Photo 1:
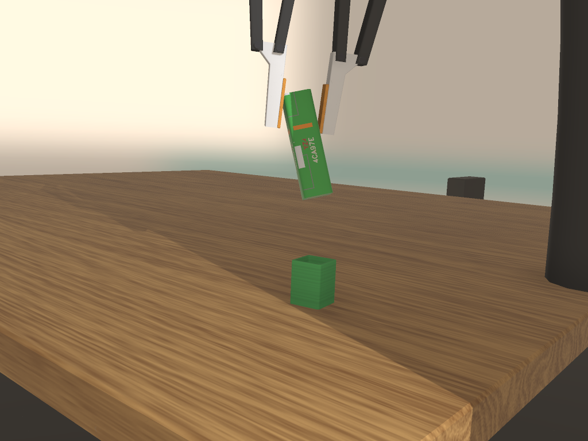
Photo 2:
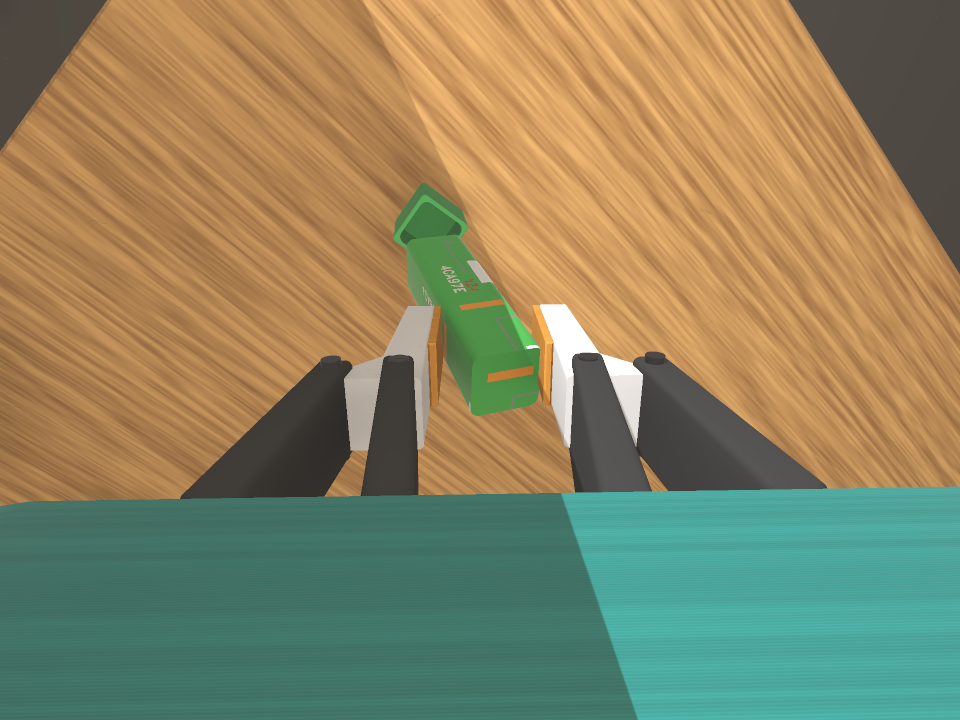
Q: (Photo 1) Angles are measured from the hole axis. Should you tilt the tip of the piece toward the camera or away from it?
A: away

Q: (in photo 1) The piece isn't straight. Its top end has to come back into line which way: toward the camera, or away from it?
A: toward

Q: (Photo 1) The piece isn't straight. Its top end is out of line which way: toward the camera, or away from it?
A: away

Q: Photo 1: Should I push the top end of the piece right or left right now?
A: Right

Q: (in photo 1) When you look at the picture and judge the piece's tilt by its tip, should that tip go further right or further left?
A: The tip should go further left.

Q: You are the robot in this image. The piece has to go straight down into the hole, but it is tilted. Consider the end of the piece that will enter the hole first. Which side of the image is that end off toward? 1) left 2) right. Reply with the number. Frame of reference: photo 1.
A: 2
